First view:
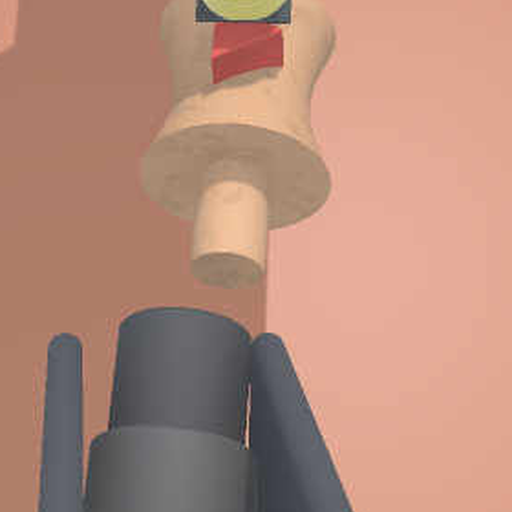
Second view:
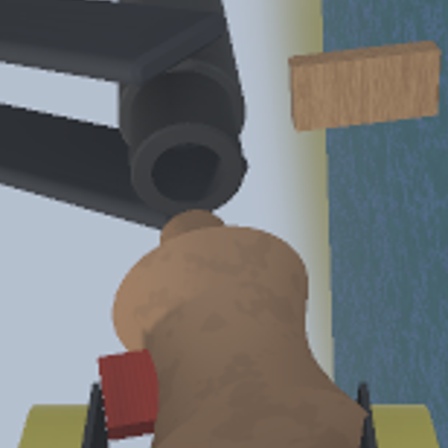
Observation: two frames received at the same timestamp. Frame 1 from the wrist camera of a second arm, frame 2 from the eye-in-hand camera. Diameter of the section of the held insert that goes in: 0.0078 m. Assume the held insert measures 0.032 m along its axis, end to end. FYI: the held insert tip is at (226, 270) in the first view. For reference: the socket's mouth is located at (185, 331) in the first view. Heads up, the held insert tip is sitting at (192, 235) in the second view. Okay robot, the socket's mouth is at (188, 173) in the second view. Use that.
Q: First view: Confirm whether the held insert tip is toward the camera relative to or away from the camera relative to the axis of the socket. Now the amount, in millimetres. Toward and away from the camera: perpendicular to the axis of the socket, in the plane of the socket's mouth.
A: 0.4 mm toward
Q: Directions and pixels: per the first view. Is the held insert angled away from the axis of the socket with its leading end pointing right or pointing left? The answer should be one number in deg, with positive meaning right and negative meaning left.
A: -1
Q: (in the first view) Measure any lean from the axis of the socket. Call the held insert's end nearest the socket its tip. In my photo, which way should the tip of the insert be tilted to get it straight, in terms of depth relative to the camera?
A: Away from the camera
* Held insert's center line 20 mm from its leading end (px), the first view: (239, 117)
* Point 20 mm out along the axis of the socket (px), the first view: (200, 159)
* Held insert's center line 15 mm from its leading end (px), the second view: (220, 328)
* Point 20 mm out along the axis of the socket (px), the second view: (201, 290)
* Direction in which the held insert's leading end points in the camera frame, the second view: [-0.24, -0.61, 0.75]
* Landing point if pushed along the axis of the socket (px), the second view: (189, 199)
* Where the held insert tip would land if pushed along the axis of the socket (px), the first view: (222, 333)
